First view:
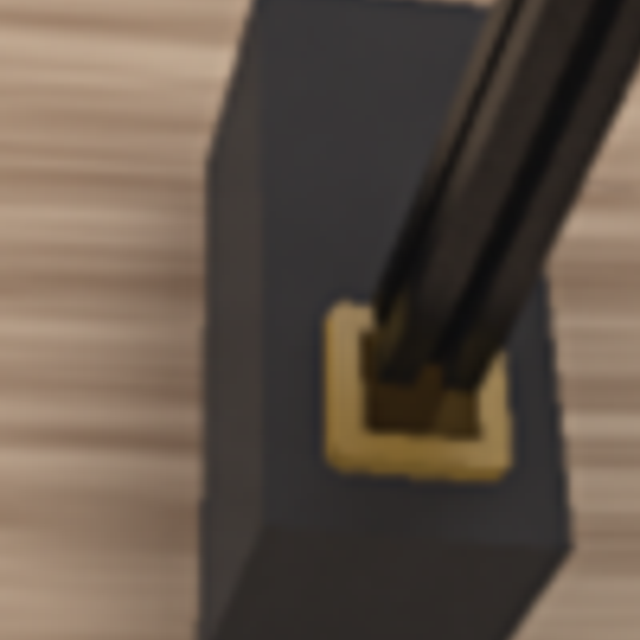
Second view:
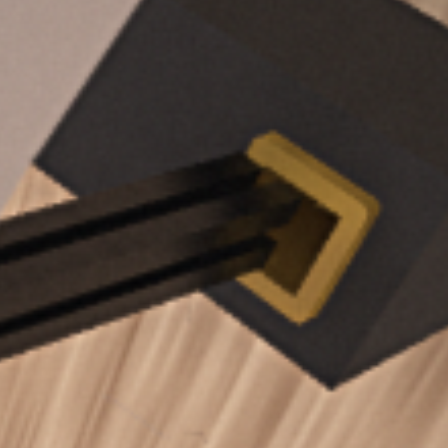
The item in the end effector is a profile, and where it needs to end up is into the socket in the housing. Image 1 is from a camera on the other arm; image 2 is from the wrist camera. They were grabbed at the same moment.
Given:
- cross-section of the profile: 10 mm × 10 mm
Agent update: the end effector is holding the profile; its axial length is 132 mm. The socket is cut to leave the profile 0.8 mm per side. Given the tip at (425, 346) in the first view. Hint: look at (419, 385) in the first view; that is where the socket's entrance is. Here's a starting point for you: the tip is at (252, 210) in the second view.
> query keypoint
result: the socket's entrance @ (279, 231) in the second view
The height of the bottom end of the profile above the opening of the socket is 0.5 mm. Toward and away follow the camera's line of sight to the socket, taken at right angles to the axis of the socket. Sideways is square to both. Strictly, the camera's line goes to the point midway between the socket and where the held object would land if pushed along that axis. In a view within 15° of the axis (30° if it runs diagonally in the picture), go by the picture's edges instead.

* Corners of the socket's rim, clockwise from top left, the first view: (358, 328), (475, 339), (482, 443), (361, 432)
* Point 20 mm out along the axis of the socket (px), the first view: (479, 259)
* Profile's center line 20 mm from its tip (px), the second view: (140, 246)
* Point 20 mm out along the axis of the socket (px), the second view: (173, 278)
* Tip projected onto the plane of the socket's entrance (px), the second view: (255, 209)
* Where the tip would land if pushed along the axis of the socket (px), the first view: (423, 349)

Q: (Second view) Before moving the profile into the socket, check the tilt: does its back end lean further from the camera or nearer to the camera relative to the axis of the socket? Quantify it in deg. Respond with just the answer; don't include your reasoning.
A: Further, 0.6 degrees

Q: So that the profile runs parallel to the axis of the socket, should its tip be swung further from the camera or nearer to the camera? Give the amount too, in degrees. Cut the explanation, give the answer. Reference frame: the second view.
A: Further, 0.6 degrees

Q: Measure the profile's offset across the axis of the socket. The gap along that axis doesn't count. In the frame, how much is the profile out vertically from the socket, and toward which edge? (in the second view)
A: 3.6 mm, toward the top edge

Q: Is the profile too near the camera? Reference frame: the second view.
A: No

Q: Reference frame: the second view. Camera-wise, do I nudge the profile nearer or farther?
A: nearer

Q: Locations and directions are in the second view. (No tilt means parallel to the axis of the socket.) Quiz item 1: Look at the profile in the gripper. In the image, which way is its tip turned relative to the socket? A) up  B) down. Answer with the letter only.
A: B

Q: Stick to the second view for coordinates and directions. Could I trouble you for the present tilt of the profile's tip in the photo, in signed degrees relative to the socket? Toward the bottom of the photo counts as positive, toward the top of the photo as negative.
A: +3.3°
